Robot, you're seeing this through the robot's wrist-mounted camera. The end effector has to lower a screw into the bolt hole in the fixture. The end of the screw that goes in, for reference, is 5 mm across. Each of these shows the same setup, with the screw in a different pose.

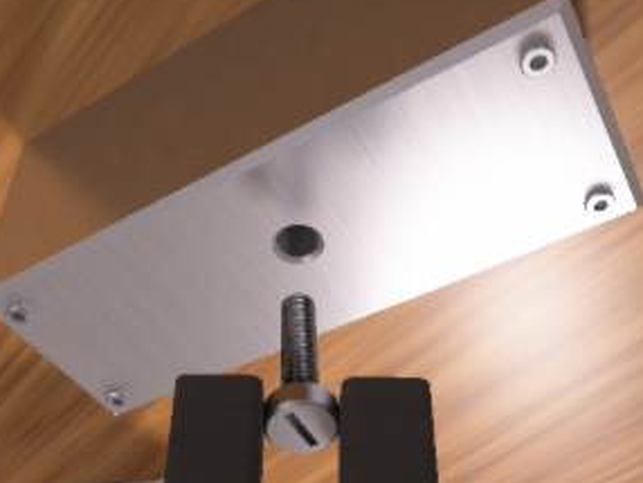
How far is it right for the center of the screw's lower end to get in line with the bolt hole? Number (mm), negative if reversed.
-0.1
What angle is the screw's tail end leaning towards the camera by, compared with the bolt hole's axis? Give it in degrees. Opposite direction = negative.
7
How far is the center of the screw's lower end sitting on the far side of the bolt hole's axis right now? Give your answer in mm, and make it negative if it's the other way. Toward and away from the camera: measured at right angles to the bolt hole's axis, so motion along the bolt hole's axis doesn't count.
1.9
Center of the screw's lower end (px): [298, 306]
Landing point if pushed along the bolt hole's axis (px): [298, 254]

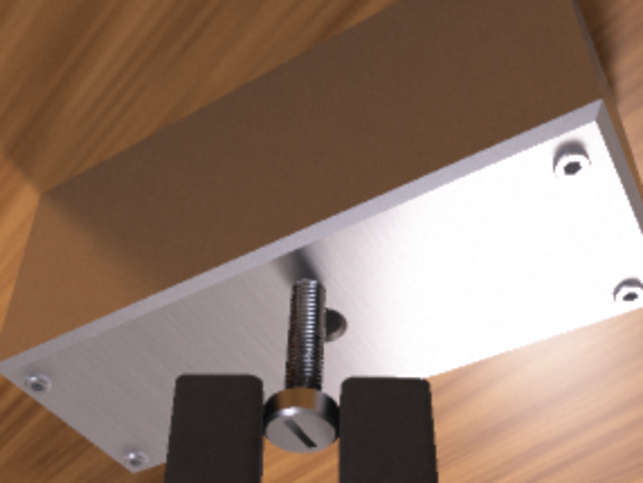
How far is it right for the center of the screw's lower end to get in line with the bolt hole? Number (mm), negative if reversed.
1.7
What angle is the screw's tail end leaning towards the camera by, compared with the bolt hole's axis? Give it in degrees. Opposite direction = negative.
0
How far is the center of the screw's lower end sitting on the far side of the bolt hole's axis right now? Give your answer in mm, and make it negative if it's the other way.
-7.6
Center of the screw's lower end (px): [308, 290]
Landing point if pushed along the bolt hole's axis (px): [308, 289]

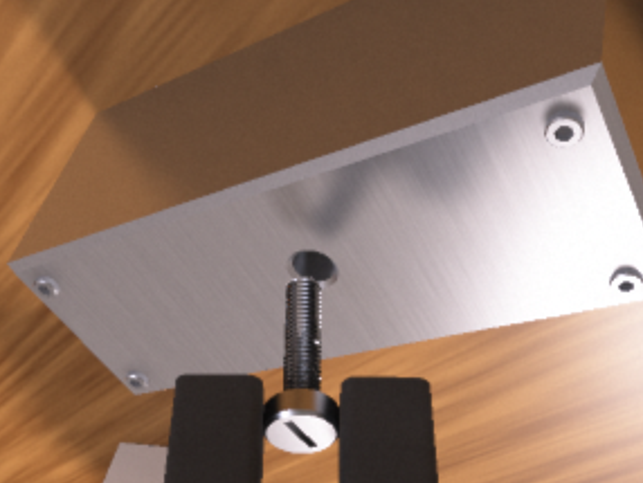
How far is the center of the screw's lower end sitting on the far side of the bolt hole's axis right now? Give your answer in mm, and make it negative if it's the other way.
-2.8
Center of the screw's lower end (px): [303, 287]
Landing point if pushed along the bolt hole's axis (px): [313, 256]
